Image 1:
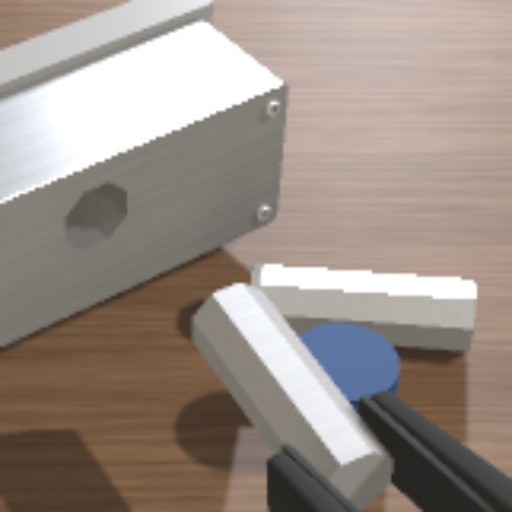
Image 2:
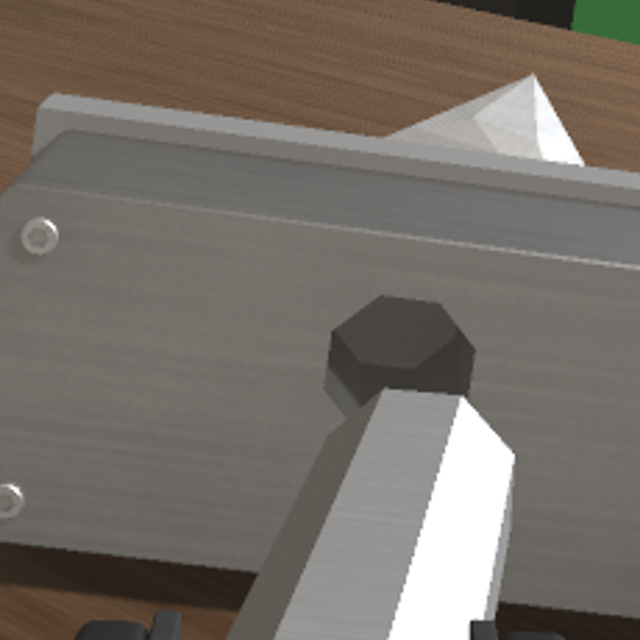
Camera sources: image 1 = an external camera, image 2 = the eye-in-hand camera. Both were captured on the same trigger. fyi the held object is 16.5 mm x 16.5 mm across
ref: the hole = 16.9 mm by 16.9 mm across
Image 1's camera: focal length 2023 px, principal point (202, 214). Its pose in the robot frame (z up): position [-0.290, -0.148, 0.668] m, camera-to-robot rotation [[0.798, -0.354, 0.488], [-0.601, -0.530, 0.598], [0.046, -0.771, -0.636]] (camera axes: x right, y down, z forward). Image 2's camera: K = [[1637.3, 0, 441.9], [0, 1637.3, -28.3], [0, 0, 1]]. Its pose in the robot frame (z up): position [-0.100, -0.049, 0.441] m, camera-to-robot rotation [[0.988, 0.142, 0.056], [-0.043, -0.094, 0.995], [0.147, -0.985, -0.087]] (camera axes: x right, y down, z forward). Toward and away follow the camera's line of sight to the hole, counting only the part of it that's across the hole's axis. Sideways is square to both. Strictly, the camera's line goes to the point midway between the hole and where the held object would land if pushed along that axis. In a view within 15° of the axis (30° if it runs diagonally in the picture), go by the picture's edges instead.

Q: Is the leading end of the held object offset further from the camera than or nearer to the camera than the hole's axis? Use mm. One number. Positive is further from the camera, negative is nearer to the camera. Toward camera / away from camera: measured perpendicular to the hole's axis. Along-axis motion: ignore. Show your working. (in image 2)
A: Image 2: tip at (417, 483), hole at (399, 369)
Image 1: tip at (227, 315), hole at (96, 216)
Let g be the gap along the axis, d the offset away from image 2's camera, and s the offset to the right in image 2
s ≈ 1.0 mm
In image 2 it looks 9.8 mm out along the axis: 0.33 g + 0.94 d - 0.01 s = 9.8
In image 1 it looks 33.9 mm out along the axis: 0.78 g + 0.58 d + 0.24 s = 33.9
Solving: g = 47.9 mm, d = -6.4 mm
Answer: -6.4

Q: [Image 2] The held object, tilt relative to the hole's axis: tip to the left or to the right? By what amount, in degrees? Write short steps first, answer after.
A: Tip at (417, 483)
20 mm back along its center line: (382, 591)
If it were straight, that would be at (426, 591)
The difference has a component of 44.0 px to the left
At about 13.36 px/mm, that's 44.0 / 13.36 = 3.3 mm
Its rear end leans asin(3.3 / 20) = 9° that way, so its tip points to the right
Answer: right, 9 degrees

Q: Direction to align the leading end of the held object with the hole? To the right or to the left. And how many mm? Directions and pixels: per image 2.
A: left, 1.0 mm
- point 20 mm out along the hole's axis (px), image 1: (148, 265)
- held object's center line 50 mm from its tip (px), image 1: (350, 480)
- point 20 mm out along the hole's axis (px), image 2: (403, 433)
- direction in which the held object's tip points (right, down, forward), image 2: [0.12, -0.10, 0.99]
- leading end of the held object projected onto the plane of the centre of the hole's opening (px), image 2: (404, 316)
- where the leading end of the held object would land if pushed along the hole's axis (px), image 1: (95, 195)

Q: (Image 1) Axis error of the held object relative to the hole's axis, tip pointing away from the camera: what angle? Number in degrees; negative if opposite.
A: 4

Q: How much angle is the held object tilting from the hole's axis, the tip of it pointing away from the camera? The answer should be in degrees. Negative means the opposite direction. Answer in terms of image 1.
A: 4
